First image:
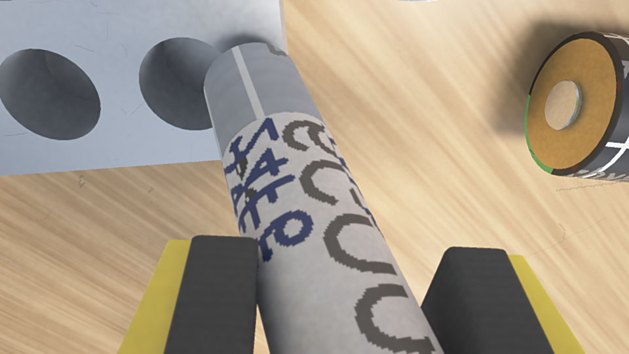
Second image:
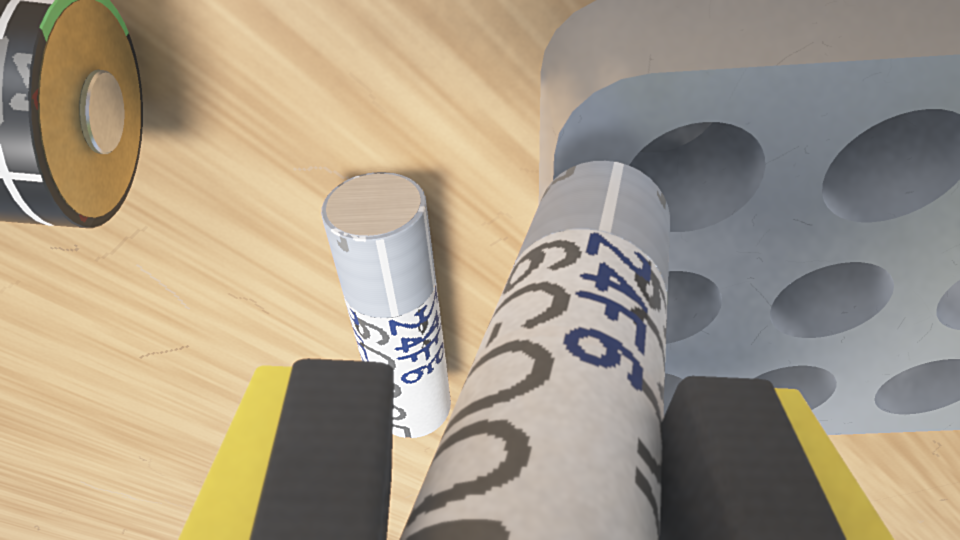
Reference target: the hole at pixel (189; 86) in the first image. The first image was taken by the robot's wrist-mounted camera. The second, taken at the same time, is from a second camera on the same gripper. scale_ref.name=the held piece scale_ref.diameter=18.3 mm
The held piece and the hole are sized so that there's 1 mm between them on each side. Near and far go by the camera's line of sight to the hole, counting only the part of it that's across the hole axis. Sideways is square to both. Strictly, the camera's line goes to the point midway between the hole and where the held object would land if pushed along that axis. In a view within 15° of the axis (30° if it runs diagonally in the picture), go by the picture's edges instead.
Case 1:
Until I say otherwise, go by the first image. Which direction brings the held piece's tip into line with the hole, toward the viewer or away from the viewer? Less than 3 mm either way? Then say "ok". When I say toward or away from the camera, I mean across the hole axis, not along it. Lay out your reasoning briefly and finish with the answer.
The first image: tip at (251, 84), hole at (189, 86)
The second image: tip at (602, 220), hole at (692, 181)
Let g be the gap along the axis, d the offset away from the first image's camera, and s the offset to the right in the first image
s ≈ 11.1 mm
In the first image it looks -6.1 mm out along the axis: 0.42 g + 0.9 d - 0.13 s = -6.1
In the second image it looks 0.7 mm out along the axis: 0.68 g - 0.43 d - 0.59 s = 0.7
Solving: g = 5.7 mm, d = -7.8 mm
So: away

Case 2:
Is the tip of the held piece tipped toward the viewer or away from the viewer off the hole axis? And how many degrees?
6° toward

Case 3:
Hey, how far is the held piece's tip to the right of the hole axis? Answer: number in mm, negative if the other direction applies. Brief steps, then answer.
Tip at (251, 84), hole at (189, 86)
Gap along the axis ≈ 5.7 mm
Pushed straight in, it lands at (253, 74)
Its miss has a component of 56.2 px to the right
Scale that way ≈ 5.06 px/mm
Offset = 56.2 / 5.06 = 11.1 mm
So: 11.1

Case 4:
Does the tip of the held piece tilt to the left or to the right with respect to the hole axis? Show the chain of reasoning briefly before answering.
Tip at (251, 84)
50 mm back along its center line: (342, 325)
If it were straight, that would be at (211, 276)
The difference has a component of 155.2 px to the right
At about 8.86 px/mm, that's 155.2 / 8.86 = 17.5 mm
Its rear end leans asin(17.5 / 50) = 20° that way, so its tip points to the left
So: left
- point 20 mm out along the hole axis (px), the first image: (165, 131)
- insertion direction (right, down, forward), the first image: [-0.03, -0.55, 0.84]
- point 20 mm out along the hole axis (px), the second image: (731, 283)
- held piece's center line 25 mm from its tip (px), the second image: (580, 322)
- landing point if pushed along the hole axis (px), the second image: (596, 194)

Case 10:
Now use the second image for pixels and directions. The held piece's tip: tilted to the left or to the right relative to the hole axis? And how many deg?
9° right
